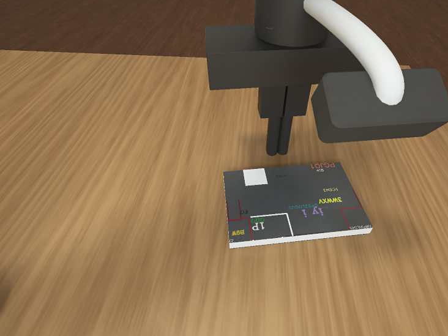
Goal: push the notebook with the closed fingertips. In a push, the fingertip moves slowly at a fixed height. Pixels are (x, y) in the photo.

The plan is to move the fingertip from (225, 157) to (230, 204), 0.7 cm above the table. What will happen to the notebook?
It slides, and turns counterclockwise by about 25° (seen from above).
